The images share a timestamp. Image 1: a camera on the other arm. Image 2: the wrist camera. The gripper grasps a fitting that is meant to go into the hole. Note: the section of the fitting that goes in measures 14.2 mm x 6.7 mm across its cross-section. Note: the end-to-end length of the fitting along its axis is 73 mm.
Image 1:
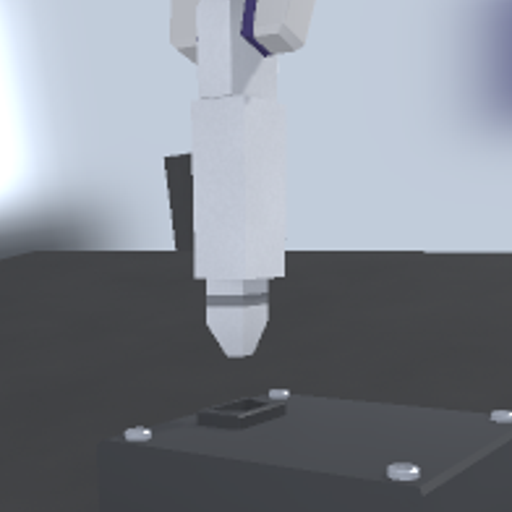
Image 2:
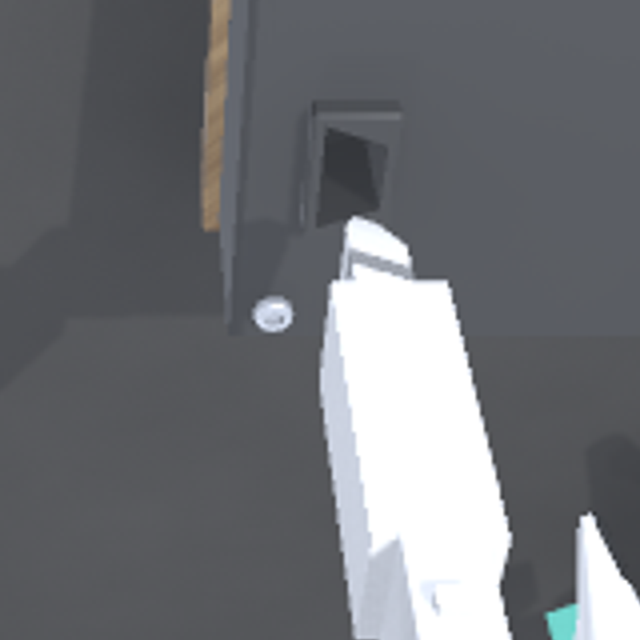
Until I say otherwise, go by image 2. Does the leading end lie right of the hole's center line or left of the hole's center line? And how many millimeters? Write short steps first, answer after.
Leading end at (363, 237), hole at (352, 178)
Gap along the axis ≈ 10.5 mm
Pushed straight in, it lands at (352, 178)
Its miss has a component of 0.0 px right
Scale that way ≈ 8.67 px/mm
Offset = 0.0 / 8.67 = 0.0 mm
Answer: 0.0 mm
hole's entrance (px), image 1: (242, 406)
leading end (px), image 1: (241, 354)
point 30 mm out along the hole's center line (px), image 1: (240, 254)
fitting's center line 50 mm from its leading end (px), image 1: (238, 87)
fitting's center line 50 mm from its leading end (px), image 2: (435, 618)
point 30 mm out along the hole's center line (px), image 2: (387, 363)
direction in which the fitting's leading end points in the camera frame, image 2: [-0.01, -0.65, 0.76]
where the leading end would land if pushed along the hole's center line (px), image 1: (242, 406)

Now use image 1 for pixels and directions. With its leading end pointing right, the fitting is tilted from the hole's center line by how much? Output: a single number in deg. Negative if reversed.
0

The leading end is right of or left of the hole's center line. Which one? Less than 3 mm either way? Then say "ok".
ok
